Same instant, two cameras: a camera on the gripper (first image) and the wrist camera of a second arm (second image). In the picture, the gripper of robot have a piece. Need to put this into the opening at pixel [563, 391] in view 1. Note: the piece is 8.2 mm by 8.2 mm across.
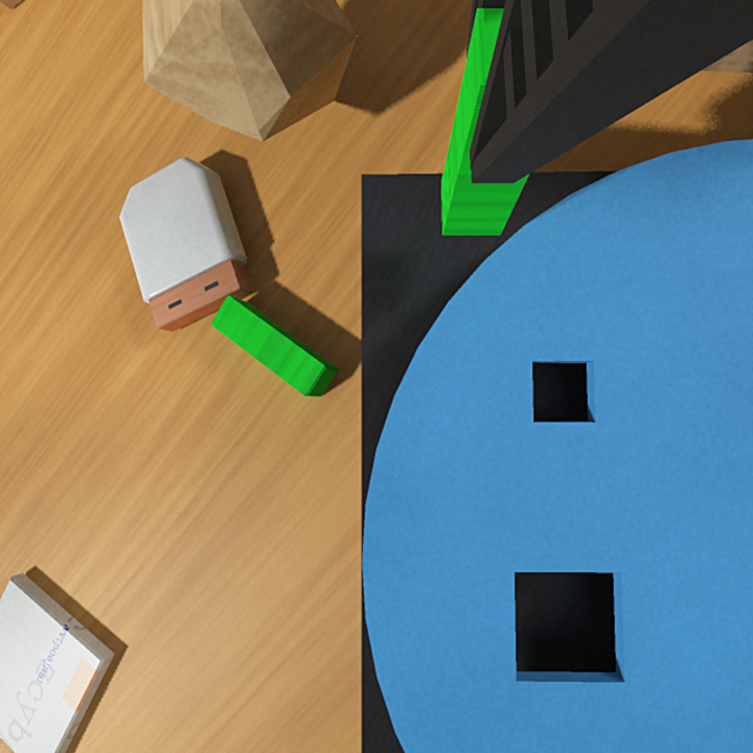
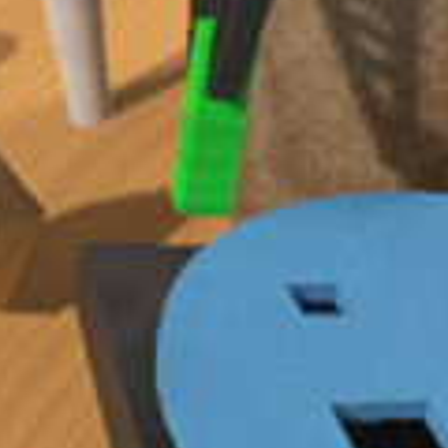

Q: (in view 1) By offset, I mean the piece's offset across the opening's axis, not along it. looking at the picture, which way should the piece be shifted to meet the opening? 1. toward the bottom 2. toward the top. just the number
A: 1
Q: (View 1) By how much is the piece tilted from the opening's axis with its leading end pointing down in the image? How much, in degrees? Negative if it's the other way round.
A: 8
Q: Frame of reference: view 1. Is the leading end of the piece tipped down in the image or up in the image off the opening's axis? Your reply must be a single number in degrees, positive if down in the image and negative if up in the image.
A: 8
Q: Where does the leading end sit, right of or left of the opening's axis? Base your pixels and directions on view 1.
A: Left
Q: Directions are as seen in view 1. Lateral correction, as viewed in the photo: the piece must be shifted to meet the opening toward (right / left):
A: Right
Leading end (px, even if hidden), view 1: (469, 210)
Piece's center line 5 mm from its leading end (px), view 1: (475, 192)
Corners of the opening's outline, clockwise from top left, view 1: (532, 361), (593, 360), (595, 422), (533, 422)
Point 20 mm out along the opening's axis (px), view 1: (621, 384)
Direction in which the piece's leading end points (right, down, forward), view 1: [0.00, 0.21, 0.98]
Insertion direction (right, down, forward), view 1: [0.03, 0.06, 1.00]
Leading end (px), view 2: (198, 208)
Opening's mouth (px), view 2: (321, 299)
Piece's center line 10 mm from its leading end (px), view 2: (207, 150)
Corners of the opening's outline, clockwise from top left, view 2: (285, 283), (338, 284), (357, 315), (302, 315)
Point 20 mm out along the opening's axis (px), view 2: (349, 181)
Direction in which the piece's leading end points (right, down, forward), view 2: [-0.19, 0.93, 0.31]
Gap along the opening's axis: 1 mm
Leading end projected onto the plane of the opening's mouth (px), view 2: (197, 212)
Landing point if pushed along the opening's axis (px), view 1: (469, 212)
